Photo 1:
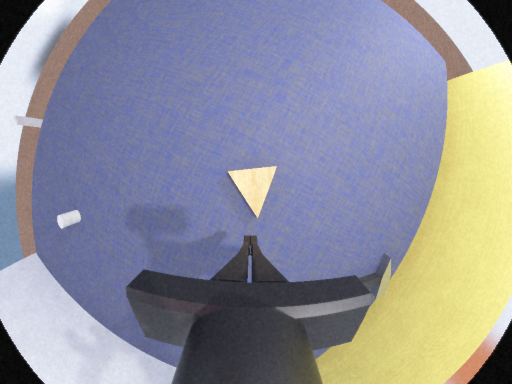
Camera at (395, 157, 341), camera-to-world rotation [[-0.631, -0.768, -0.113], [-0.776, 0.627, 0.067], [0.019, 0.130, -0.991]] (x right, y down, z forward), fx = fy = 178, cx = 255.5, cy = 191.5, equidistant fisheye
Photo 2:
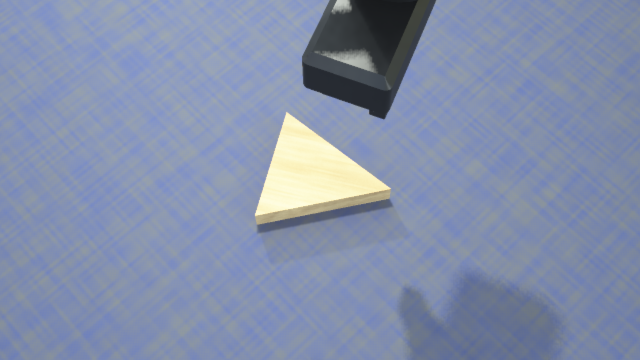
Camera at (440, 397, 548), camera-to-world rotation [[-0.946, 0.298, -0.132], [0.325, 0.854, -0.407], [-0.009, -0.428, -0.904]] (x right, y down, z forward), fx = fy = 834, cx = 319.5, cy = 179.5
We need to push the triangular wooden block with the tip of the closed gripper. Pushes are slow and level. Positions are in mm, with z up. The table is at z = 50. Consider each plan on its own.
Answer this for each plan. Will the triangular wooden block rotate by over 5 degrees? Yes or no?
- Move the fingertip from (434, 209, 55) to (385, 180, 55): Yes
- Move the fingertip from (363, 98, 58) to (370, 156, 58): Yes
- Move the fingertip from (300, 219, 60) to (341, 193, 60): No
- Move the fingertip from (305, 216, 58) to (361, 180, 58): No
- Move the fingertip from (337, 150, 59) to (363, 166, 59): No
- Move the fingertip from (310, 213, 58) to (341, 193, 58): No
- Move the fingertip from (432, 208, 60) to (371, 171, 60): Yes
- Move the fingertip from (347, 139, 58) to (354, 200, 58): Yes
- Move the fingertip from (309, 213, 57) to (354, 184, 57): No
